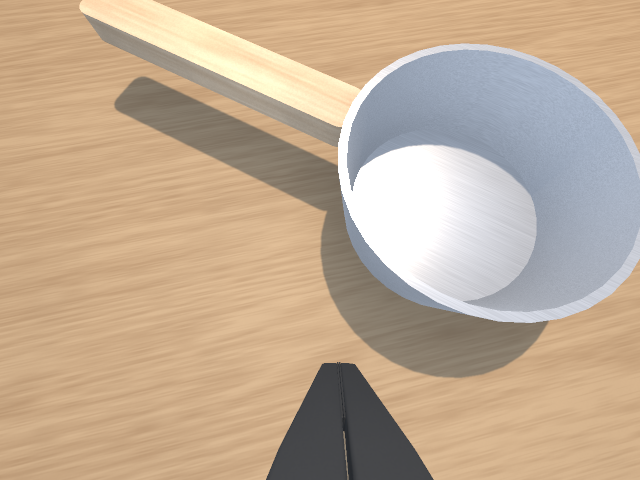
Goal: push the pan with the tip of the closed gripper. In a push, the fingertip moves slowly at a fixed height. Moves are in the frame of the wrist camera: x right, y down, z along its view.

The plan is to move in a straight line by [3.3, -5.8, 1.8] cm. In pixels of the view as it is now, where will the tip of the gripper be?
[406, 225]

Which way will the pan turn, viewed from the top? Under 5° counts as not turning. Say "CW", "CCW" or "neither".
neither

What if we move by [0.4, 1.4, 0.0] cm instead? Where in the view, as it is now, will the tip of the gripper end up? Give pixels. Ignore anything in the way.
[347, 403]

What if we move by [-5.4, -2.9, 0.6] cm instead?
[209, 292]

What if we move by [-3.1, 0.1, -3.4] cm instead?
[236, 423]
